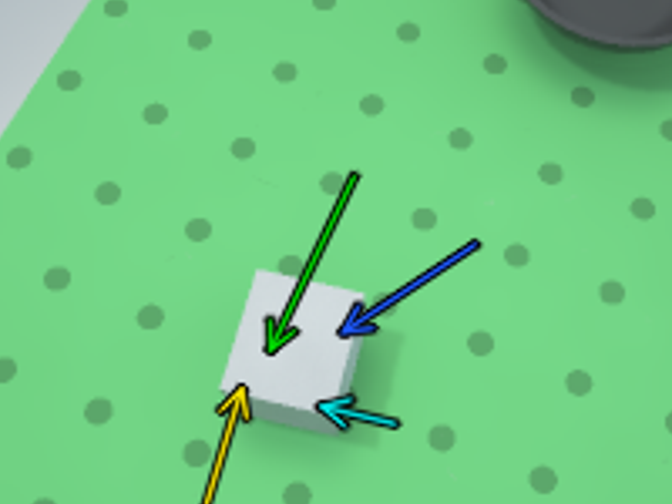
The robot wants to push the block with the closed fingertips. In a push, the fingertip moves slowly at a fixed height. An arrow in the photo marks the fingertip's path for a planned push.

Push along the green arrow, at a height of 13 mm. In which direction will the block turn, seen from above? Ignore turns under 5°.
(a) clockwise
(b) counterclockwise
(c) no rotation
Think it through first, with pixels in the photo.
The push goes from [354, 175] to [270, 349].
In the photo, it goes mostly down.
The center of mass is at [298, 354].
The push's line passes left of the center of mass.
Pushing down, left of the center of mass, turns it counterclockwise.
Answer: b
